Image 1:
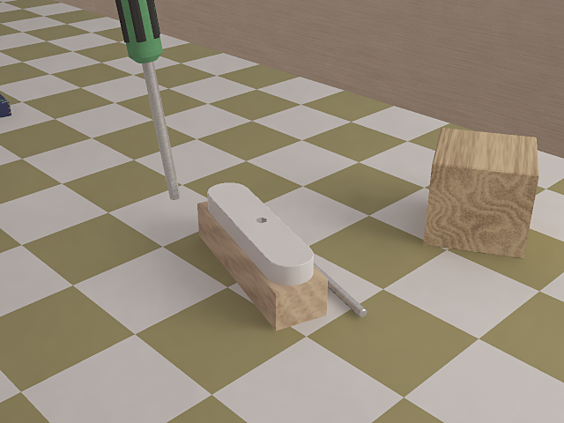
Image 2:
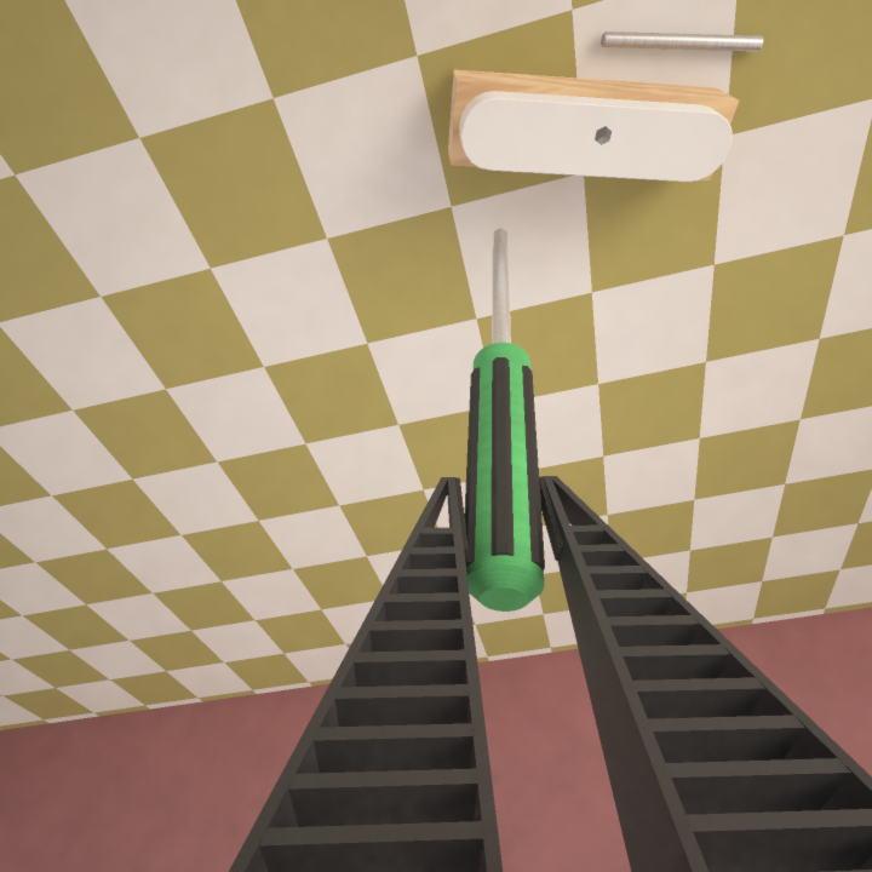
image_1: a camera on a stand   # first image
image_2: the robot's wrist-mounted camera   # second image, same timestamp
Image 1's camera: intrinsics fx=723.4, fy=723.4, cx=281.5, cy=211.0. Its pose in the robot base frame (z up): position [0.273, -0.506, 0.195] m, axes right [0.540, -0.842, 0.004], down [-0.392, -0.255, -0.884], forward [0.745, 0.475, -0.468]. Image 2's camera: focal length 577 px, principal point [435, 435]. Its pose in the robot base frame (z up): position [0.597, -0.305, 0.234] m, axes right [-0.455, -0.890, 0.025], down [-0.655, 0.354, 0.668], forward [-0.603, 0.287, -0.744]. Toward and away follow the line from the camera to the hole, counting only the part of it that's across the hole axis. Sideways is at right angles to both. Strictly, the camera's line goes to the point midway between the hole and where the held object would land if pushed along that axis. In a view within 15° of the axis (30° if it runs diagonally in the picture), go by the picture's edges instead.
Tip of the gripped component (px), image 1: [175, 198]
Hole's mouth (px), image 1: [261, 220]
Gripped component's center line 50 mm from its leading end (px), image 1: [155, 99]
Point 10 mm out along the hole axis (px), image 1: [261, 201]
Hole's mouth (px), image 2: [603, 135]
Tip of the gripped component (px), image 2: [500, 234]
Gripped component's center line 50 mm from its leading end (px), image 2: [501, 318]
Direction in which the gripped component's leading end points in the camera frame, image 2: [0.07, -0.73, 0.68]
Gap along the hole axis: 5.4 mm
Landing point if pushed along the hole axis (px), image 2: [498, 228]
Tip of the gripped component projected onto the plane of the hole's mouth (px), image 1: [176, 207]
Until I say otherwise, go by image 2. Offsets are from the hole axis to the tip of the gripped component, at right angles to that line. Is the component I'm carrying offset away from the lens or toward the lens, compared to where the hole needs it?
It's offset away from the lens.
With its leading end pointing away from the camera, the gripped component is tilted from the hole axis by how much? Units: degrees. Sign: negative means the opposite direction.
-1.3
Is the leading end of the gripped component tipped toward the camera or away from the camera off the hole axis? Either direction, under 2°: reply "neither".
neither
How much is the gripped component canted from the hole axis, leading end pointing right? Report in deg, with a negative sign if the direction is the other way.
+7.4
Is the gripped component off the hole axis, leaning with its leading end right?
Yes
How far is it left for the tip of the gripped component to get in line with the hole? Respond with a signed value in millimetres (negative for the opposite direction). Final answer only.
-43.3
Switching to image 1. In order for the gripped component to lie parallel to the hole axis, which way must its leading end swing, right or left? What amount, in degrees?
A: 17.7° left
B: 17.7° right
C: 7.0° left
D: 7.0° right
C
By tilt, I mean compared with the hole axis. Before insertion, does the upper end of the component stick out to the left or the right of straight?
left
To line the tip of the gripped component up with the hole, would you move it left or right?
Right
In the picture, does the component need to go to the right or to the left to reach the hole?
It needs to go to the right.
